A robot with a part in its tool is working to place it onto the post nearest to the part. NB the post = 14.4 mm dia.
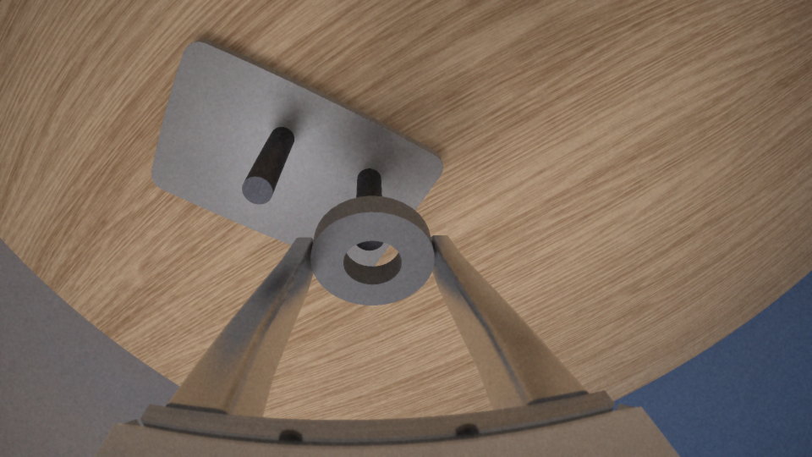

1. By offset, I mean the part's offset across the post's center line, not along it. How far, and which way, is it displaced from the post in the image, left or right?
1.3 mm right
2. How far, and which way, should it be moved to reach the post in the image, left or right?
1.3 mm left
